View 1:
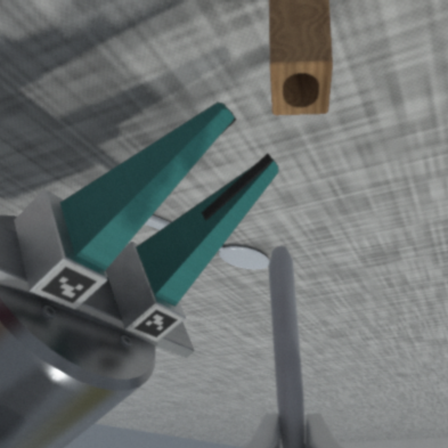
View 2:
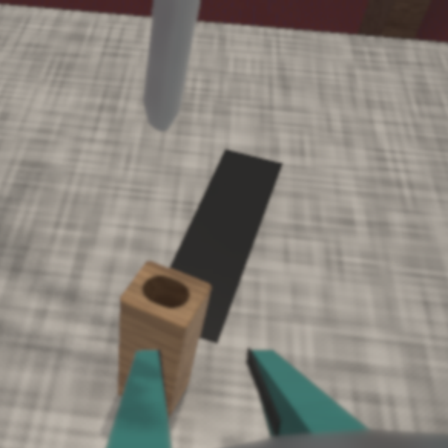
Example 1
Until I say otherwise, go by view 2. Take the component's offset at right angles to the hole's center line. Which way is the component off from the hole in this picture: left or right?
left
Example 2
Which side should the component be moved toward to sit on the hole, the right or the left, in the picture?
right
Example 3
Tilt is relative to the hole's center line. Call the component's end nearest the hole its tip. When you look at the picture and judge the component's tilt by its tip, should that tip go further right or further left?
The tip should go further right.
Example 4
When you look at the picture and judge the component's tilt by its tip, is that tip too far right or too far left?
The tip is too far left.
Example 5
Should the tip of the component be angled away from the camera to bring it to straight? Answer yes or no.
yes
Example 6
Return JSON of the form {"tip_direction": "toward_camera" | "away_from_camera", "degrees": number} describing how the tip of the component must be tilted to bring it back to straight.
{"tip_direction": "away_from_camera", "degrees": 2}
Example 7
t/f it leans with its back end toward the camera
false
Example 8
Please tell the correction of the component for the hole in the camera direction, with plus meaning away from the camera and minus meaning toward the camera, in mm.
+5 mm
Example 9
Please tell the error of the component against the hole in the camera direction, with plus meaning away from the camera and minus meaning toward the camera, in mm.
-5 mm
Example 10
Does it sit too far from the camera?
No.
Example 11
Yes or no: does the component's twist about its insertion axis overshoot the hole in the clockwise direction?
Yes
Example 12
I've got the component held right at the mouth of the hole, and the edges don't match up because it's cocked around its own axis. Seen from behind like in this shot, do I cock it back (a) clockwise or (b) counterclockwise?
b
